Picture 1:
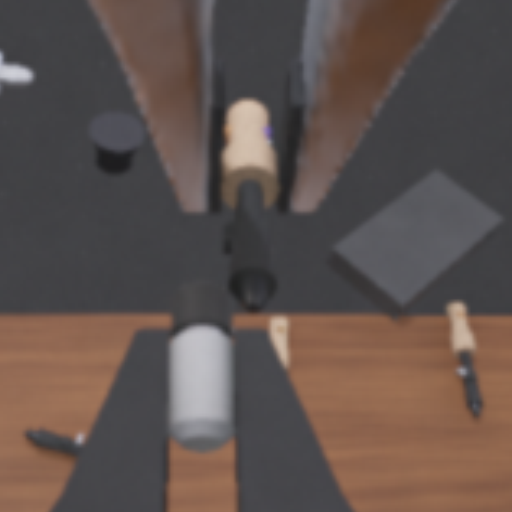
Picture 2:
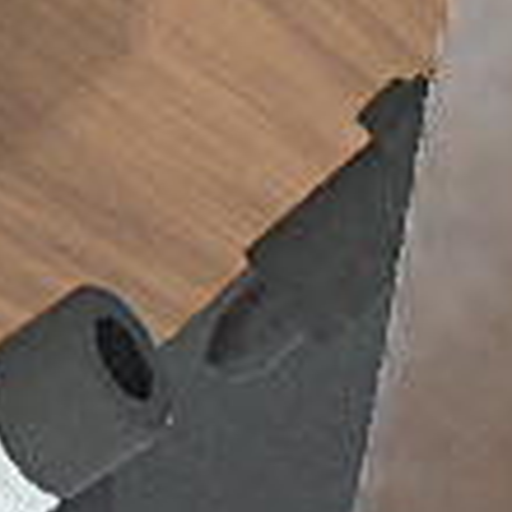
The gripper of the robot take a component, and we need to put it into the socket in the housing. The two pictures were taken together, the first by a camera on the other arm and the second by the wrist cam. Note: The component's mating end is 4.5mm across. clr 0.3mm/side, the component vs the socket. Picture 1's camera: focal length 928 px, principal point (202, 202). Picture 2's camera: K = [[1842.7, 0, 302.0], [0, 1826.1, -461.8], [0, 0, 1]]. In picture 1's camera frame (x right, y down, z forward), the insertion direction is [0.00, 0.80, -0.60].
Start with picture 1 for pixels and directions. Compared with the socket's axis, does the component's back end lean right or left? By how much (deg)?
right, 1°
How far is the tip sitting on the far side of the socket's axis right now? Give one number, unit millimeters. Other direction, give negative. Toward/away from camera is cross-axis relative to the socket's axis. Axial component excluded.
5.1
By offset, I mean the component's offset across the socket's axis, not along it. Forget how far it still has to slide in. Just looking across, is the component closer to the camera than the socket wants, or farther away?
farther away
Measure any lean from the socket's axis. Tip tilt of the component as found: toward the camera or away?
As found, the tip is tilted 19° toward the camera.
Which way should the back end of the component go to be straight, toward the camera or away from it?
Toward the camera, by 19°.
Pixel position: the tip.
(253, 309)
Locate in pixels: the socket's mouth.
(202, 297)
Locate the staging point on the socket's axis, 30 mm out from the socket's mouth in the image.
(202, 150)
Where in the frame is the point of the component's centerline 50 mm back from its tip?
(248, 149)
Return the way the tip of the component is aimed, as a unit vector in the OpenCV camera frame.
[-0.03, 0.56, -0.83]
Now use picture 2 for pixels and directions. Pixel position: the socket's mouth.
(124, 356)
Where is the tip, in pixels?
(216, 367)
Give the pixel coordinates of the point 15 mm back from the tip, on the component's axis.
(389, 197)
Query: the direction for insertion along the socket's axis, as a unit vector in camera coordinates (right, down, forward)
[-0.79, 0.60, 0.14]
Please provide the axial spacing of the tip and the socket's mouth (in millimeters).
0.7 mm
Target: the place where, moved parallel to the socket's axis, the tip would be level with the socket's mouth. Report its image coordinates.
(207, 374)
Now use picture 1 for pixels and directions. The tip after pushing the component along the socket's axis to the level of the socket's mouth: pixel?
(253, 313)
